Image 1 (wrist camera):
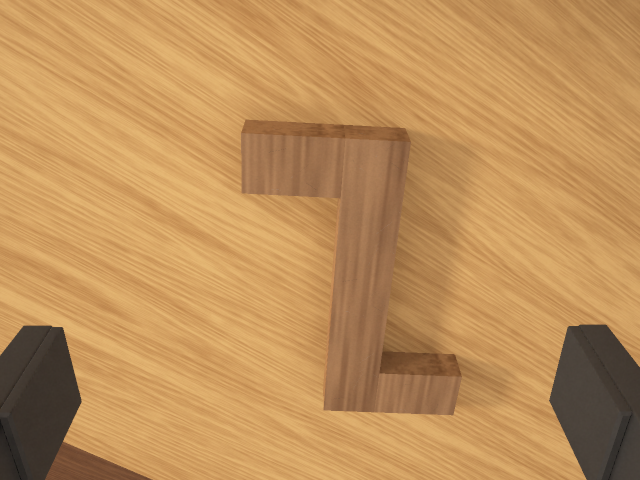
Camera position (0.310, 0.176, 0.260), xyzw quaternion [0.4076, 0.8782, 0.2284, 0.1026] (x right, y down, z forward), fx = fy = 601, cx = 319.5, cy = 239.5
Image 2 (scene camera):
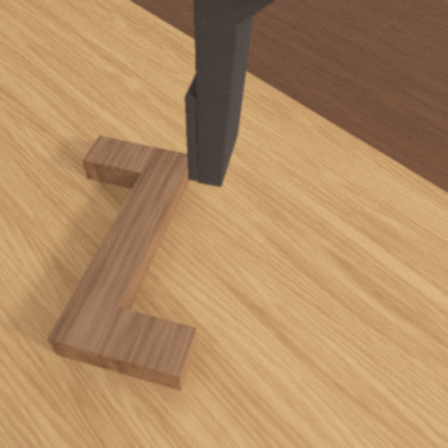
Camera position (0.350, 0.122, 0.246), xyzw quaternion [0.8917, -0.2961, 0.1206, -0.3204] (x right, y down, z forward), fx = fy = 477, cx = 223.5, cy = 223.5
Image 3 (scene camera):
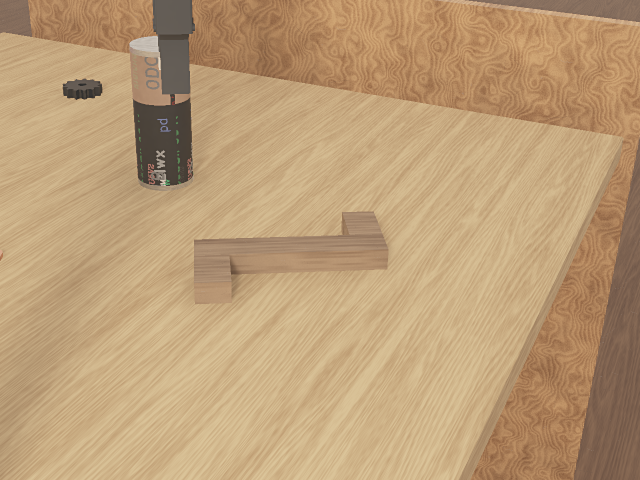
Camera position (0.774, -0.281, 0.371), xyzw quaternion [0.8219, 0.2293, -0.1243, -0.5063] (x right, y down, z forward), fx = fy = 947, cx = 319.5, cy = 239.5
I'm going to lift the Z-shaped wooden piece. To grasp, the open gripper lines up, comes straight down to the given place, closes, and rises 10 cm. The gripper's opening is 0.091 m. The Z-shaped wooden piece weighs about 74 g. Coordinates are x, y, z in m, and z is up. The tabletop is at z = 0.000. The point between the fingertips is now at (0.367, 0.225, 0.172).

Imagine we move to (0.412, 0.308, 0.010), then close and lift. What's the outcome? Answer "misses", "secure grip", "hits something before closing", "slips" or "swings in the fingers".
secure grip
